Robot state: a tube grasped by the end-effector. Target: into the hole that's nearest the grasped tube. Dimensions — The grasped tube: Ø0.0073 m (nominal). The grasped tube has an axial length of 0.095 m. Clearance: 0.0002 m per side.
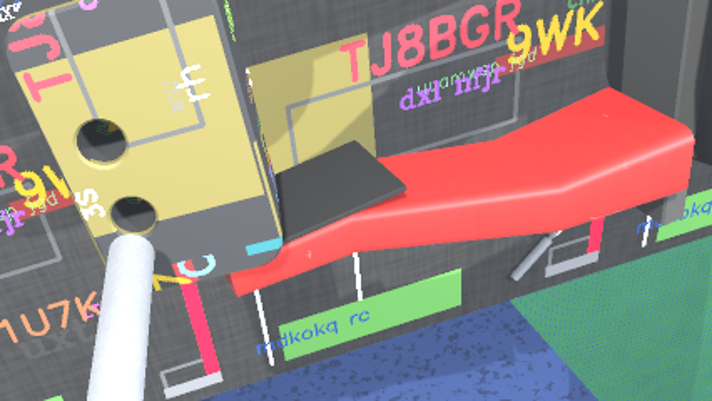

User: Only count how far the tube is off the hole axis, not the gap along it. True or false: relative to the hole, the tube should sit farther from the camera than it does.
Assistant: False

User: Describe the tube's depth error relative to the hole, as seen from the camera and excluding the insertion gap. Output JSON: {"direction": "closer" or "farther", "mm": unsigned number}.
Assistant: {"direction": "farther", "mm": 1.6}
